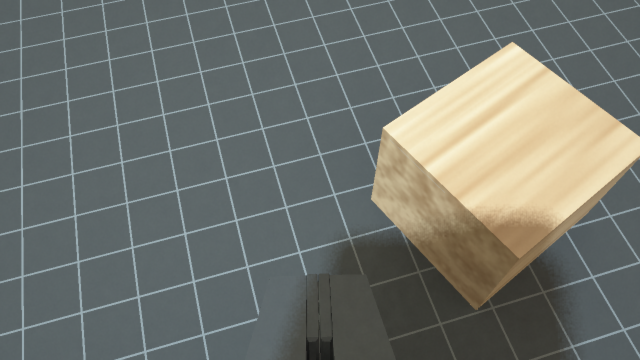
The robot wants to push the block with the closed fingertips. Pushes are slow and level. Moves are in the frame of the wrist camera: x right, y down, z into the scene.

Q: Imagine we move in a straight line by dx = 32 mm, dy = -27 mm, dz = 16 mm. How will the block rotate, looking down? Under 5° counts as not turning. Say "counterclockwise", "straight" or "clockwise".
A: clockwise

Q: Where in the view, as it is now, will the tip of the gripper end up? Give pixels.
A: (458, 175)
